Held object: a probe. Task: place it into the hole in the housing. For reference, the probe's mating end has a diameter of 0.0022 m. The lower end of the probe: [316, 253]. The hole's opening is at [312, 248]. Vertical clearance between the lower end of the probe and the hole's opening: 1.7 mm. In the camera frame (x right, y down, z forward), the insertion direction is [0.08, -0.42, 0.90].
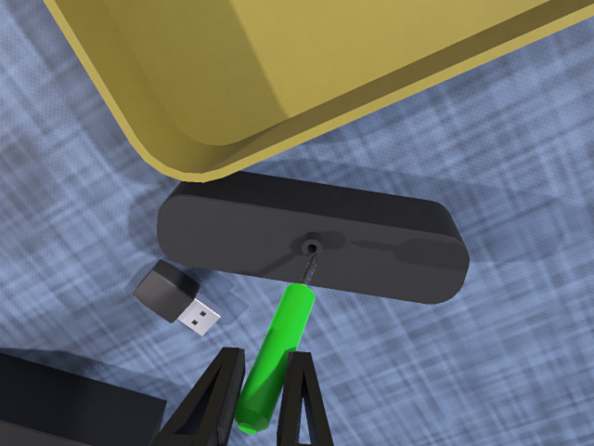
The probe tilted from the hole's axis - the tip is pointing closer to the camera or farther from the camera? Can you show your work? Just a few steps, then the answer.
Tip at [316, 253]
50 mm back along its center line: [251, 416]
If it were straight, that would be at [303, 382]
The difference has a component of 49.9 px farther from the camera
At about 3.86 px/mm, that's 49.9 / 3.86 = 12.9 mm
Its tail end leans asin(12.9 / 50) = 15° that way, so its tip points closer to the camera
=> closer
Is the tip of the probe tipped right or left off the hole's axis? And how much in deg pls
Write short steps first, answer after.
Tip at [316, 253]
50 mm back along its center line: [251, 416]
If it were straight, that would be at [303, 382]
The difference has a component of 49.7 px left
At about 5.15 px/mm, that's 49.7 / 5.15 = 9.7 mm
Its tail end leans asin(9.7 / 50) = 11° that way, so its tip points right
=> right, 11°
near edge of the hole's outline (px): [312, 244]
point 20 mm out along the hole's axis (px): [307, 287]
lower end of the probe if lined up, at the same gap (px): [311, 251]
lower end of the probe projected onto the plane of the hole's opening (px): [316, 250]
